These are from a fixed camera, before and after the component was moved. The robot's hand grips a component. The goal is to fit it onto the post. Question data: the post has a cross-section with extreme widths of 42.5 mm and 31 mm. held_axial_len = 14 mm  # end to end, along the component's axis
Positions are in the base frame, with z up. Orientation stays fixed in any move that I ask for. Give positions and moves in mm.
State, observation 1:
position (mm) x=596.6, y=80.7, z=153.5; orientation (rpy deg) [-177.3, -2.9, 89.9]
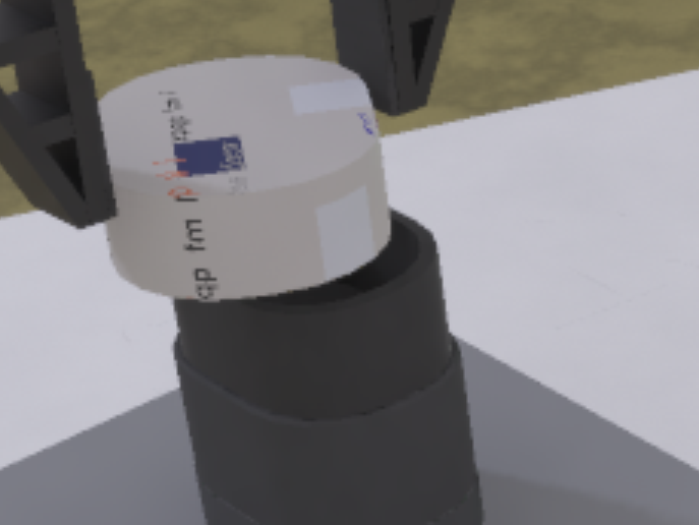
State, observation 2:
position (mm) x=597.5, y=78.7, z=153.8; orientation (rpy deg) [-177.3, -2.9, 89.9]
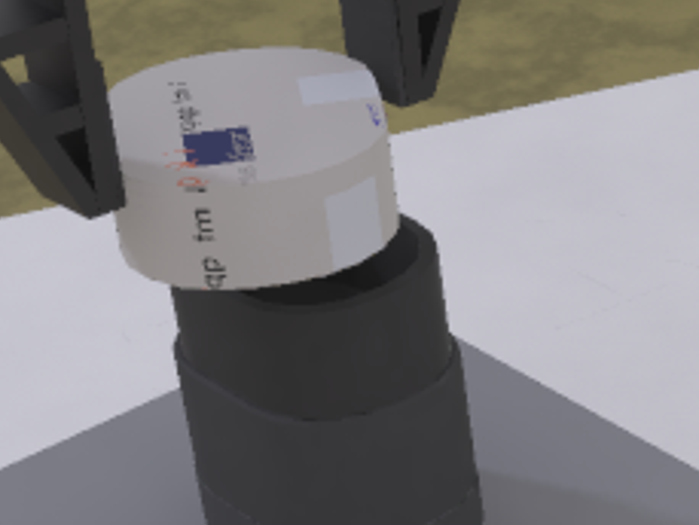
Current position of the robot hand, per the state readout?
x=597.5, y=78.7, z=153.8

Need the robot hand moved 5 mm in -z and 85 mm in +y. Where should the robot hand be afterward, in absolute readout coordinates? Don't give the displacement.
x=597.5, y=163.7, z=148.8
